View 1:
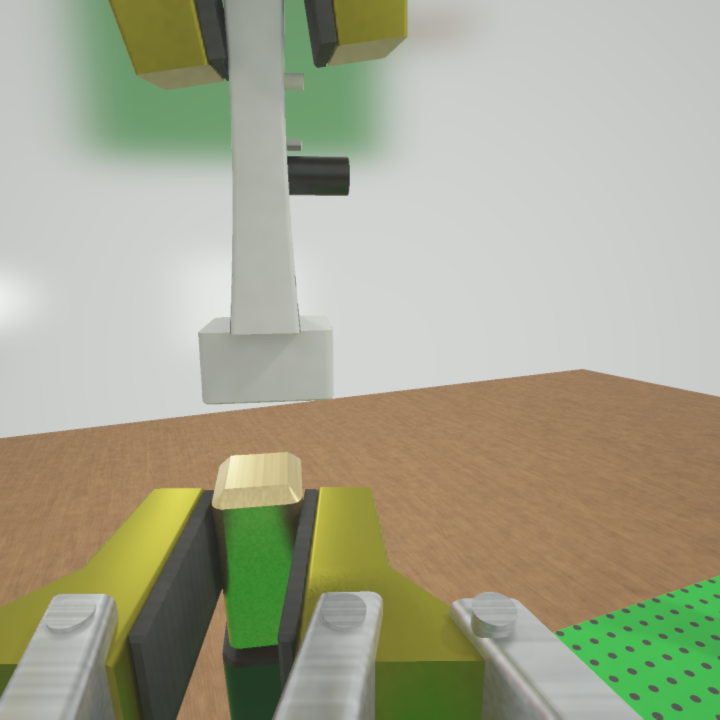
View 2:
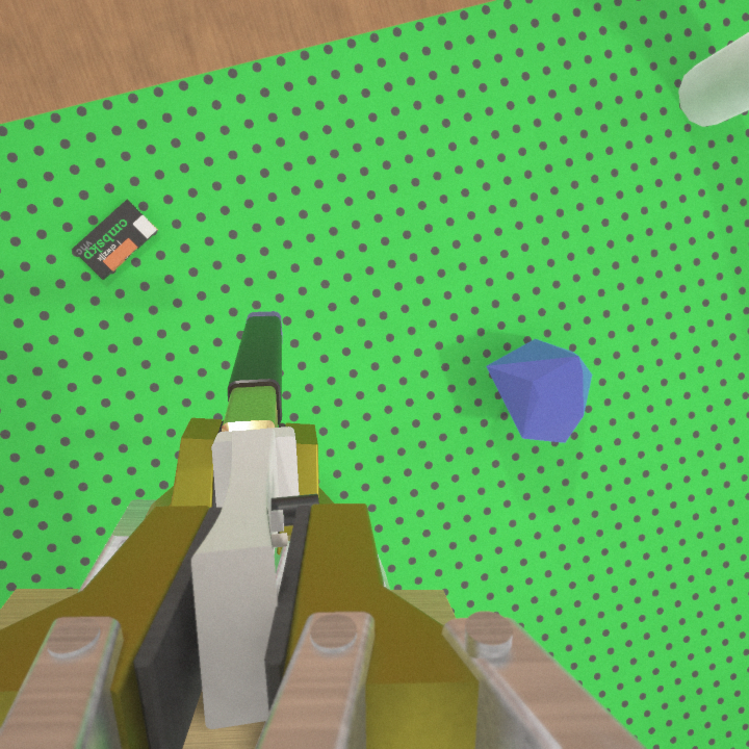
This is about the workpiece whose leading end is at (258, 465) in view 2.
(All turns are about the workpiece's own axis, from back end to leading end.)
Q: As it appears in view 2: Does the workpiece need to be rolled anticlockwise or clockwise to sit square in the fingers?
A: clockwise
